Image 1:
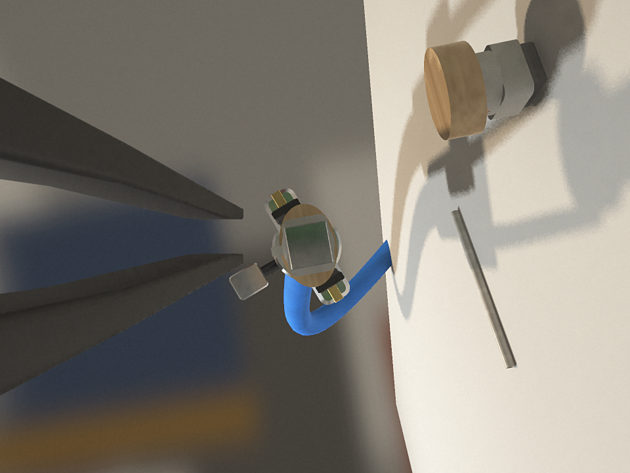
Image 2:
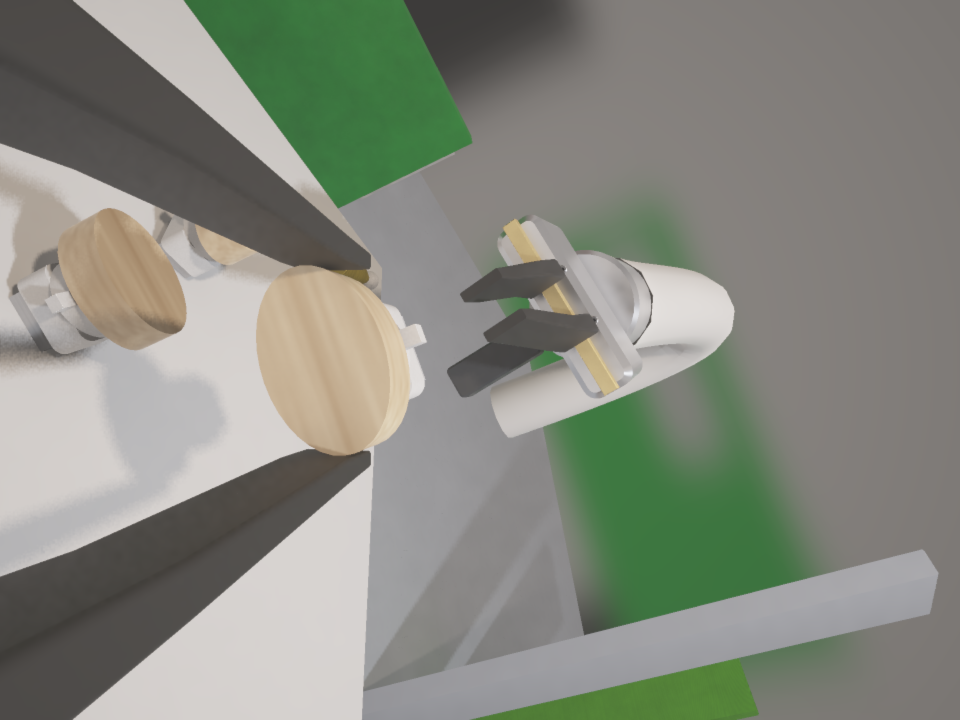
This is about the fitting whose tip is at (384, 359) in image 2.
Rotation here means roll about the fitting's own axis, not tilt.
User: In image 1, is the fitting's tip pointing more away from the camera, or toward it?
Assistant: Toward

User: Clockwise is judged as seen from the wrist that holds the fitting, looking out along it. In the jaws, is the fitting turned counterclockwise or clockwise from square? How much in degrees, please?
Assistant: Counterclockwise, 21°

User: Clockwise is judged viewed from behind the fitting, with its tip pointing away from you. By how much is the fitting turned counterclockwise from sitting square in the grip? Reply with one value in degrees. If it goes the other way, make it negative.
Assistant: 21

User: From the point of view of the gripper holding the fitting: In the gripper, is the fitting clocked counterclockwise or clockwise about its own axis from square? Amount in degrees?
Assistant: Counterclockwise, 21°
